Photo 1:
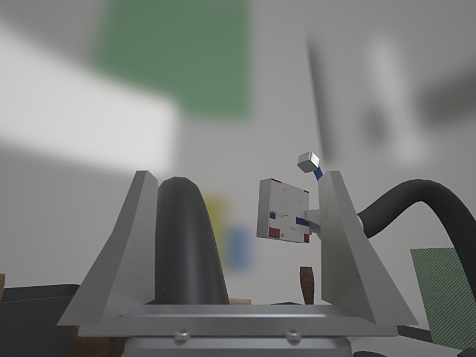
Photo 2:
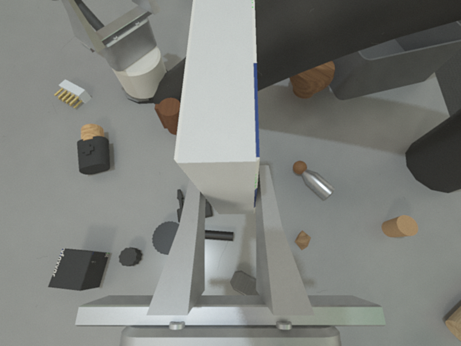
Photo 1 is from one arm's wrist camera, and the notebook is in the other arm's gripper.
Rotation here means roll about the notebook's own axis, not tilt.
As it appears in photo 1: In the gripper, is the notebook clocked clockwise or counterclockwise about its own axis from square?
clockwise
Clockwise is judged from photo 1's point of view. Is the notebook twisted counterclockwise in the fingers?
no
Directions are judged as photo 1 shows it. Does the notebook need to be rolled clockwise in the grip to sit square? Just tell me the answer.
no
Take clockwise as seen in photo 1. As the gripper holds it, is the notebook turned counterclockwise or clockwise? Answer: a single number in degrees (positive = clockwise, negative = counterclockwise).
+5.2
